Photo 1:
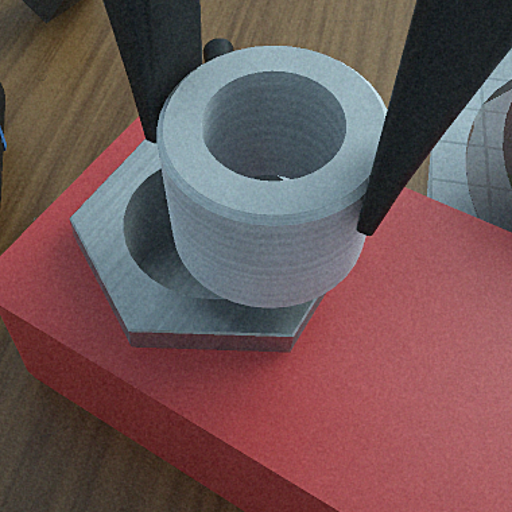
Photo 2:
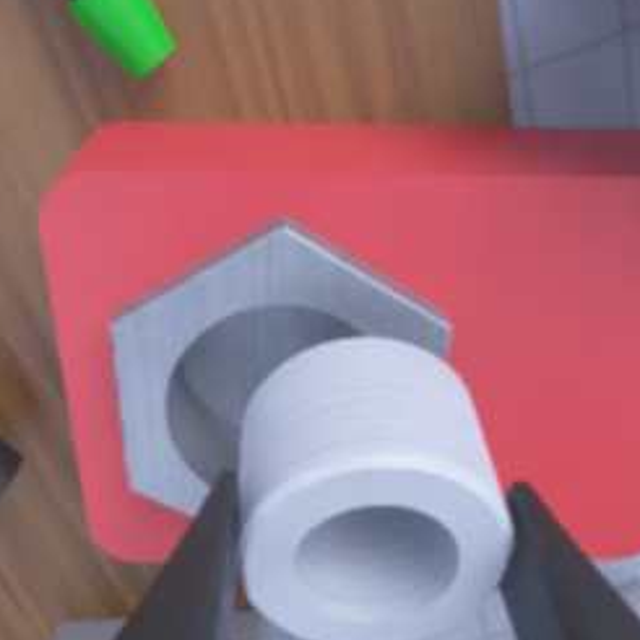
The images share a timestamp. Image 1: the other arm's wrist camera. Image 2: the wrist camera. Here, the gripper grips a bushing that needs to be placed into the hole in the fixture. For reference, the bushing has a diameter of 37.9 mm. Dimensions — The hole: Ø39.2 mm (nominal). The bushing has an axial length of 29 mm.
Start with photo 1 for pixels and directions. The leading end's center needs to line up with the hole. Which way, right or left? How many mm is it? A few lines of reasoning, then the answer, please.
Leading end at (267, 221), hole at (214, 221)
Gap along the axis ≈ 8.3 mm
Pushed straight in, it lands at (264, 246)
Its miss has a component of 51.8 px right
Scale that way ≈ 4.73 px/mm
Offset = 51.8 / 4.73 = 11.0 mm
=> Left, 11.0 mm
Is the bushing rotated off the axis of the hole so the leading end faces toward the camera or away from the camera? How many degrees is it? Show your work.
Leading end at (267, 221)
20 mm back along its center line: (271, 157)
If it were straight, that would be at (277, 150)
The difference has a component of 7.5 px toward the camera
At about 4.18 px/mm, that's 7.5 / 4.18 = 1.8 mm
Its rear end leans asin(1.8 / 20) = 5° that way, so its leading end points away from the camera
=> Away, 5°
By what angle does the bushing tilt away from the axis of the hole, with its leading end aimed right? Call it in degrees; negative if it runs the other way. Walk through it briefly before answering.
Leading end at (267, 221)
20 mm back along its center line: (271, 157)
If it were straight, that would be at (277, 150)
The difference has a component of 5.7 px left
At about 5.81 px/mm, that's 5.7 / 5.81 = 1.0 mm
Its rear end leans asin(1.0 / 20) = 3° that way, so its leading end points right
=> 3
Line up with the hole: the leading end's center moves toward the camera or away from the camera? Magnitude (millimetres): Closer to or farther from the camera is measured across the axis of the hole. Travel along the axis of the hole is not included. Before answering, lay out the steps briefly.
Photo 1: leading end at (267, 221), hole at (214, 221)
Photo 2: leading end at (357, 440), hole at (280, 414)
Let g be the gap along the axis, d the offset away from photo 1's camera, and s the offset to the right in photo 1
s ≈ 10.9 mm
In photo 1 it looks 0.1 mm out along the axis: 0.62 g + 0.78 d - 0.05 s = 0.1
In photo 2 it looks 4.7 mm out along the axis: 0.49 g - 0.79 d - 0.36 s = 4.7
Solving: g = 8.3 mm, d = -5.8 mm
=> Away, 5.8 mm
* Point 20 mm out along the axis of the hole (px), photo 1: (216, 155)
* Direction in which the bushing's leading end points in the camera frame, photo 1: [0.06, 0.51, 0.86]
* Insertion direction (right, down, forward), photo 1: [0.00, 0.58, 0.82]
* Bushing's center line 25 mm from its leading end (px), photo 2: (372, 548)
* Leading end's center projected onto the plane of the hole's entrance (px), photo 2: (353, 415)
